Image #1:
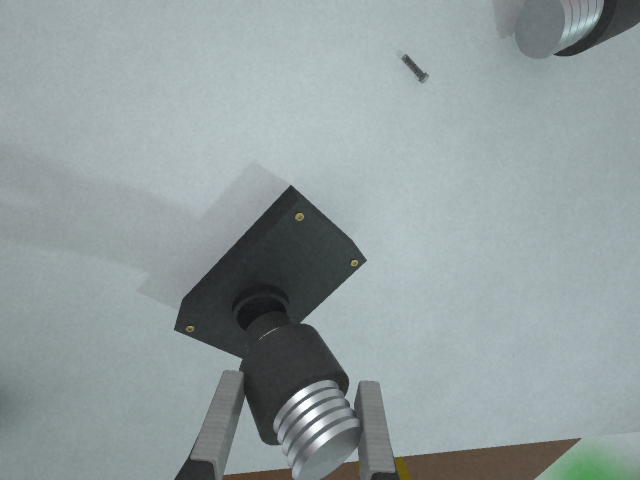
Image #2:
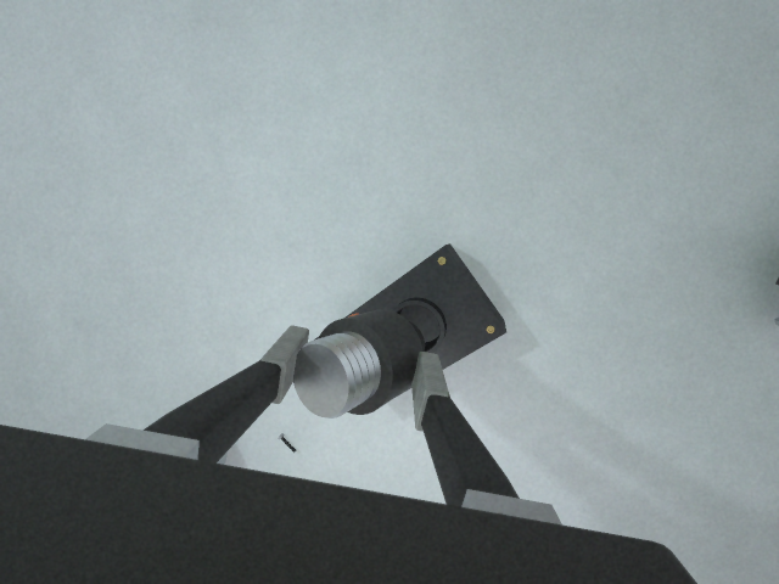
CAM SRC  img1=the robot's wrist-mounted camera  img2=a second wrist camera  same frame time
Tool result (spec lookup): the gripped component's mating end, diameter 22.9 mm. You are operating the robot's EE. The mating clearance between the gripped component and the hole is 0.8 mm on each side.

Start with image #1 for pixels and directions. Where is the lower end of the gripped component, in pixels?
(267, 330)
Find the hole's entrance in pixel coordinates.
(262, 316)
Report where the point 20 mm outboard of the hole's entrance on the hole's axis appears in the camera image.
(265, 348)
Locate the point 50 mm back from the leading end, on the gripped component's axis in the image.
(321, 433)
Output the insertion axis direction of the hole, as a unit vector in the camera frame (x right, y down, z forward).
[-0.25, -0.46, 0.85]
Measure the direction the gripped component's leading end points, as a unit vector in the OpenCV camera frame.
[-0.51, -0.45, 0.74]
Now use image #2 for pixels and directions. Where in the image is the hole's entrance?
(415, 329)
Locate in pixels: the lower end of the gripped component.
(404, 343)
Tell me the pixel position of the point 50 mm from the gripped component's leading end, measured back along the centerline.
(333, 374)
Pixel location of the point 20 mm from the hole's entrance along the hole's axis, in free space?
(405, 341)
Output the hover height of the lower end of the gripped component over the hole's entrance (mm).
13.1 mm
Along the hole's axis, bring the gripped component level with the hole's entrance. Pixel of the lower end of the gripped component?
(410, 335)
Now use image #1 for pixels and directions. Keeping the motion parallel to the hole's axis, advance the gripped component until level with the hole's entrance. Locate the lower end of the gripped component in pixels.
(265, 311)
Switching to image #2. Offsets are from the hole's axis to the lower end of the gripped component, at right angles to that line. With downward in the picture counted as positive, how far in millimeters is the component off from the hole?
+3.2 mm
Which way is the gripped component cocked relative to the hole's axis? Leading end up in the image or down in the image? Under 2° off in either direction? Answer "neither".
down
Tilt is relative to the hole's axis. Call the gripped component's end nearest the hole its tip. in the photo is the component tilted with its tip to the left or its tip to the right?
right
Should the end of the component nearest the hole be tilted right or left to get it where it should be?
left
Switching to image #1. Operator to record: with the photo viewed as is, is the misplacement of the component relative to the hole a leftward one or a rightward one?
Rightward
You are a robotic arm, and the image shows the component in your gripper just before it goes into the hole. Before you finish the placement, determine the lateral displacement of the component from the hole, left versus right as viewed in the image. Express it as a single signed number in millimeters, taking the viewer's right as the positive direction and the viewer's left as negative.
+2.0 mm
